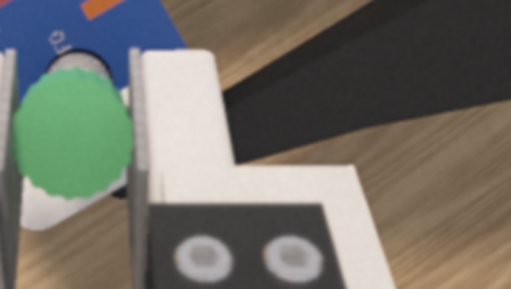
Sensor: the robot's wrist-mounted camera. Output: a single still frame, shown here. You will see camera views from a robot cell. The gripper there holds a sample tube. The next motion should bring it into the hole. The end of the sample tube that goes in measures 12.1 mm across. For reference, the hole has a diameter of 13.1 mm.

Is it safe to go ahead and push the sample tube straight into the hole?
Yes. It's lined up and straight, so guide it straight in.
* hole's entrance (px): (78, 83)
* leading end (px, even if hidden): (77, 85)
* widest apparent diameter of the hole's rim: 70 px
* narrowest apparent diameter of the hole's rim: 69 px
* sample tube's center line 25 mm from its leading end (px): (75, 104)
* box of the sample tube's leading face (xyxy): [48, 56, 107, 115]
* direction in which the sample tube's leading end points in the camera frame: [0.03, -0.09, 1.00]
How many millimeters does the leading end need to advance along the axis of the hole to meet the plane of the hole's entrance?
Hard to tell from nearly end-on: about 0 to 8 mm. A look from the side would settle it.
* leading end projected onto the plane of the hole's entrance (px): (77, 84)
